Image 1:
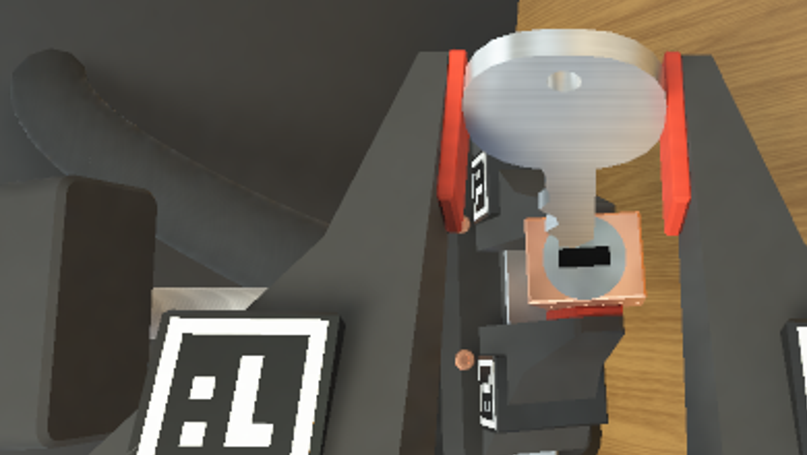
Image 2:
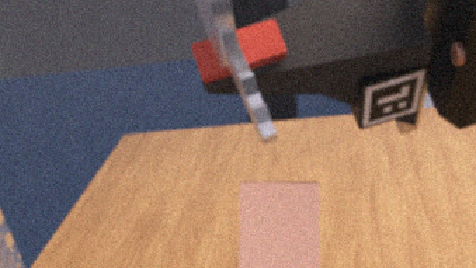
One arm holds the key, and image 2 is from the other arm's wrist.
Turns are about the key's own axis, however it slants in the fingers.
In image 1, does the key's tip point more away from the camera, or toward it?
Away
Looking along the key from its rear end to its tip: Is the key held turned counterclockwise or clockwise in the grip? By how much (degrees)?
0°
